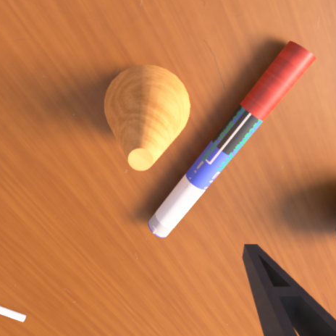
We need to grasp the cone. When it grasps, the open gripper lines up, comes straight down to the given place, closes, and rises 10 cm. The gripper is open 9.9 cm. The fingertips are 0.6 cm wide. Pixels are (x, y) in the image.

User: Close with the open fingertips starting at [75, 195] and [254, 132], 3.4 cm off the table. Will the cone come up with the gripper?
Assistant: No.
